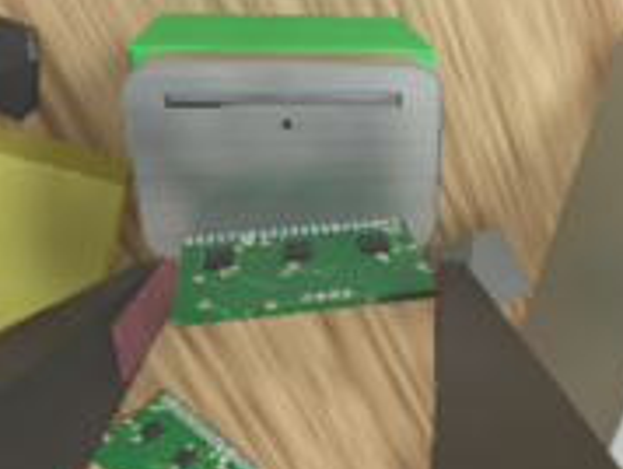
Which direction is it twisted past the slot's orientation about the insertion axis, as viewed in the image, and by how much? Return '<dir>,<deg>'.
counterclockwise,2.8

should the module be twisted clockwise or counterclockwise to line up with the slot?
clockwise

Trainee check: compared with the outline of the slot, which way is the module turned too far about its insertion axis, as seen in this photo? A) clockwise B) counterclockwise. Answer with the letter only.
B

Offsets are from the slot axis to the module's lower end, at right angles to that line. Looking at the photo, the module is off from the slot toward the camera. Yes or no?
No

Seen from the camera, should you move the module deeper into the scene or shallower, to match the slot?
Shallower

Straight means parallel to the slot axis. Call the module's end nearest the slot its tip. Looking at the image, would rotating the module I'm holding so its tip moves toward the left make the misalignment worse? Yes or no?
Yes

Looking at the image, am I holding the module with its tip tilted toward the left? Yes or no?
Yes
